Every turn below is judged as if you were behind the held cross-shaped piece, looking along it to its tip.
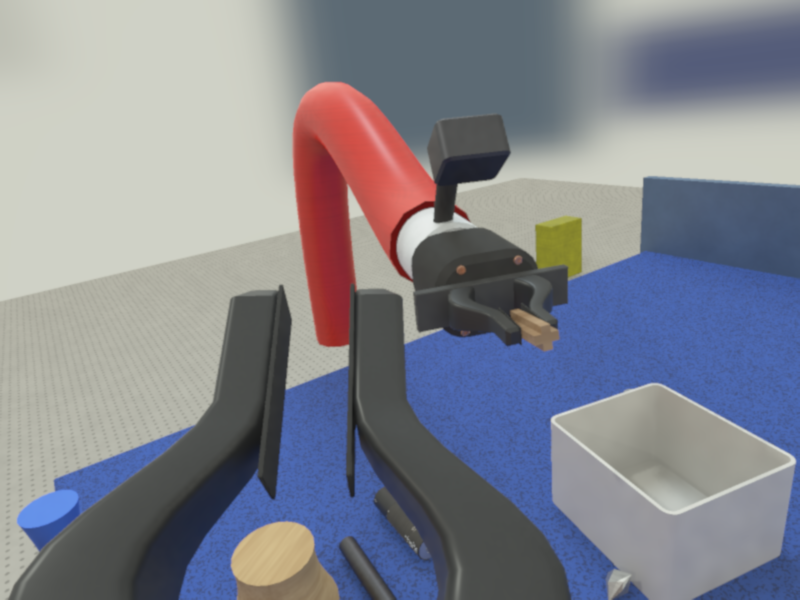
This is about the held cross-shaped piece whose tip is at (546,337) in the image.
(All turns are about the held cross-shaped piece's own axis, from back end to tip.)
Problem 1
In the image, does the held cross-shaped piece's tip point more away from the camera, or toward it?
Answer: Toward
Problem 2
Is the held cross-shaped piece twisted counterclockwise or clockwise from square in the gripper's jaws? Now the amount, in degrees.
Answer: 3 degrees clockwise
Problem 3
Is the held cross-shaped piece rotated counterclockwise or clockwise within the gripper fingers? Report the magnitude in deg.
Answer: 3 degrees clockwise
